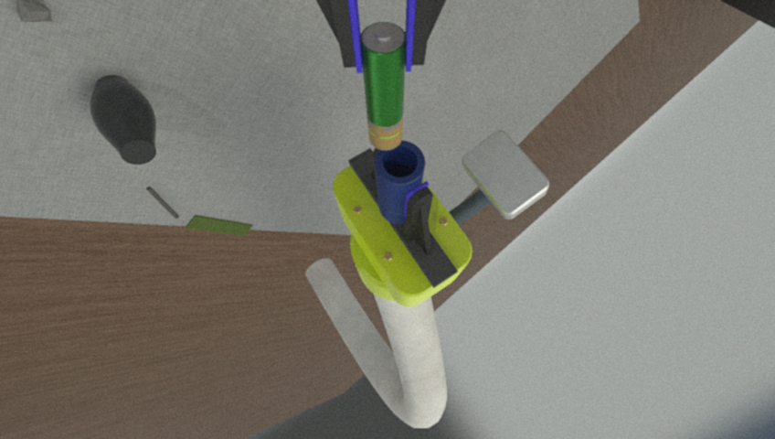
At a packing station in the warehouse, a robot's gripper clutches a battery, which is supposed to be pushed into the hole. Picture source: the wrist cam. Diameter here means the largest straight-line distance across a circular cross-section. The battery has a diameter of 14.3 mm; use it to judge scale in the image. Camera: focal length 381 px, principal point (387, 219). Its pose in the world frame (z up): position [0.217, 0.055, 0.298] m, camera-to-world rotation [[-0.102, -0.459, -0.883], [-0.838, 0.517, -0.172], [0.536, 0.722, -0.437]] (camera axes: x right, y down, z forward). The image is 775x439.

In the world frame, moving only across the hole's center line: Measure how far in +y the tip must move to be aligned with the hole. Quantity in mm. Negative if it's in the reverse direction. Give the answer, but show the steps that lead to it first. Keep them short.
Move right ≈ 6.2 mm, along [-0.09, -0.83, 0.54]
Move away from the camera ≈ -10.4 mm, along [0.14, -0.55, -0.82]
y: 6.2 × -0.83 + -10.4 × -0.55 = 0.6 mm
So: 0.6

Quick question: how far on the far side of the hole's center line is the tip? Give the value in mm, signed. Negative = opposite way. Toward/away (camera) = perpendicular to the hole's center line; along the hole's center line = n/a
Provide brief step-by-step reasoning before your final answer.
Tip at (385, 136), hole at (400, 161)
Gap along the axis ≈ 2.7 mm
Pushed straight in, it lands at (385, 140)
Its miss has a component of 21.5 px away from the camera
Scale that way ≈ 2.07 px/mm
Offset = 21.5 / 2.07 = 10.4 mm
So: 10.4

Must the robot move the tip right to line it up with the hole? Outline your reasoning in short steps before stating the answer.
Tip at (385, 136), hole at (400, 161)
Gap along the axis ≈ 2.7 mm
Pushed straight in, it lands at (385, 140)
Its miss has a component of 14.5 px left
Scale that way ≈ 2.34 px/mm
Offset = 14.5 / 2.34 = 6.2 mm
So: Yes

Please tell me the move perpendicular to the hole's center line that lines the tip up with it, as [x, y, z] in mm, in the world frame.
[-2.0, 0.6, 11.9]

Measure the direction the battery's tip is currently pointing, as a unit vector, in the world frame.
[-0.99, 0.05, -0.09]

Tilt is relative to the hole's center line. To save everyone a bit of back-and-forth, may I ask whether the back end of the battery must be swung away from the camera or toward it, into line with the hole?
Toward

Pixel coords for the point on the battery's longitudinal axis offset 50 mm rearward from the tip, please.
(383, 36)

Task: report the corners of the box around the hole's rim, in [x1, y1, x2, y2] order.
[382, 146, 417, 177]

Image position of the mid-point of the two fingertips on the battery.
(383, 59)

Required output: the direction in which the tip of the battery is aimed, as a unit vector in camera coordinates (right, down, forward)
[0.01, 0.41, 0.91]

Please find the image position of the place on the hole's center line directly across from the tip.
(400, 158)

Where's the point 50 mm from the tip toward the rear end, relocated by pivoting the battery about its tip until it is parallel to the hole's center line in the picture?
(382, 47)
